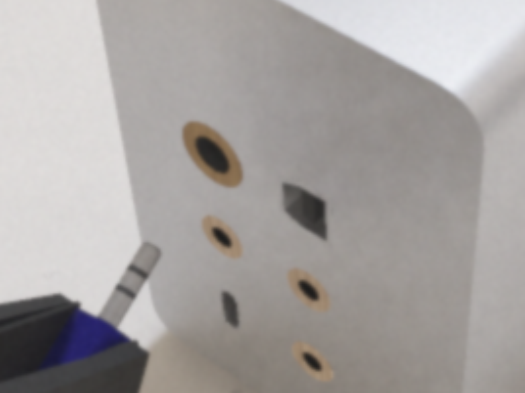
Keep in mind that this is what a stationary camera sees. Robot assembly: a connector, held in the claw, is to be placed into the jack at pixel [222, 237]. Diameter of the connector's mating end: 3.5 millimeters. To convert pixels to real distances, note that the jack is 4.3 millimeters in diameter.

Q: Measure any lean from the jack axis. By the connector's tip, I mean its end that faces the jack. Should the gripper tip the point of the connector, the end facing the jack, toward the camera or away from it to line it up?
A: Away from it
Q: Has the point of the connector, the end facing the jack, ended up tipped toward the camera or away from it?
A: Toward the camera
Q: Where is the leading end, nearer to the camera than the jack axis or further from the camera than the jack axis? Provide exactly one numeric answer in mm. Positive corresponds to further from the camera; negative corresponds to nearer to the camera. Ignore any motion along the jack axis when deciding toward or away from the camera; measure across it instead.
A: -6.7
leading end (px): [153, 246]
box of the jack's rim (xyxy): [211, 226, 232, 248]
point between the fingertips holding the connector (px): [101, 349]
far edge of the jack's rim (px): [217, 241]
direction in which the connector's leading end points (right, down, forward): [0.49, -0.86, 0.15]
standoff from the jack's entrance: 13.0 mm
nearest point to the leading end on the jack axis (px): [166, 288]
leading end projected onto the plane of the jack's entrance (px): [210, 194]
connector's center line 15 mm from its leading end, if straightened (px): [84, 308]
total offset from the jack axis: 9.0 mm
